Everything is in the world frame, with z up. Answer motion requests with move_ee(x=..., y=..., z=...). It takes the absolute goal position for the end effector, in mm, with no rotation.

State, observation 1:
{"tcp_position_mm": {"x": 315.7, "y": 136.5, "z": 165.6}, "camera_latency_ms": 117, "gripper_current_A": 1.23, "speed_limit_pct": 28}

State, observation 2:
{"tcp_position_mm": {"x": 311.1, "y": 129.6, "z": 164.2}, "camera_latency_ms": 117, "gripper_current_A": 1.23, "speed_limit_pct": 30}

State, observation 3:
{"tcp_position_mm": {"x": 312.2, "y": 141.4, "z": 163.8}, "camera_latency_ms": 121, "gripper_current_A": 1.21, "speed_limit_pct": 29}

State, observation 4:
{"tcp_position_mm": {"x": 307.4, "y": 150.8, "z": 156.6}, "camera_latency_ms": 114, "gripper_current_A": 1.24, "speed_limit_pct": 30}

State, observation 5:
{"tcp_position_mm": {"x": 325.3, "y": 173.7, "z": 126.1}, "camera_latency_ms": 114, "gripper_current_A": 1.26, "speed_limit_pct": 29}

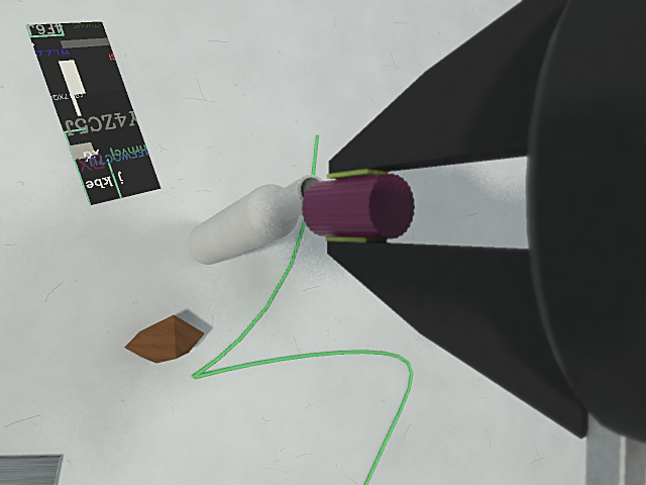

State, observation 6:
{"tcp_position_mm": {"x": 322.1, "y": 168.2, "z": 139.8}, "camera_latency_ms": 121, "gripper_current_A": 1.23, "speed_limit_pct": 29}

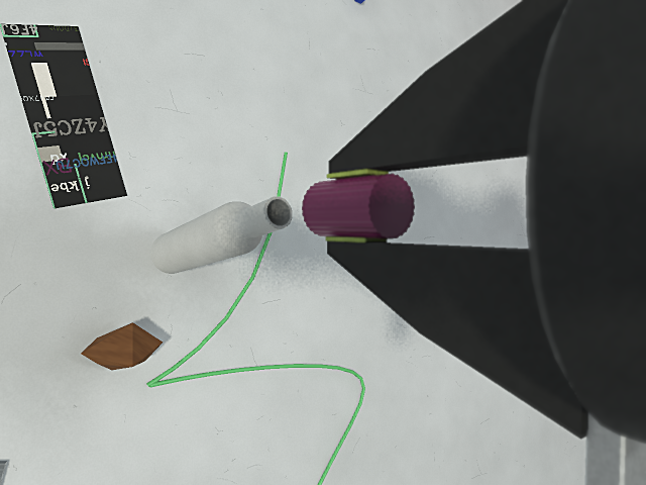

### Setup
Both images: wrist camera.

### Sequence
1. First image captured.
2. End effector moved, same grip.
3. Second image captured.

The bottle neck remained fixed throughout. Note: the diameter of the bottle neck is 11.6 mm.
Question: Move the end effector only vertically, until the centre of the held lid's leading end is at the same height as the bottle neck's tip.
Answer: move_ee(x=322.1, y=168.2, z=115.8)
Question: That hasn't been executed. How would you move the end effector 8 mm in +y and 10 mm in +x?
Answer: move_ee(x=332.1, y=176.2, z=139.8)
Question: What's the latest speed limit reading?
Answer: 29%
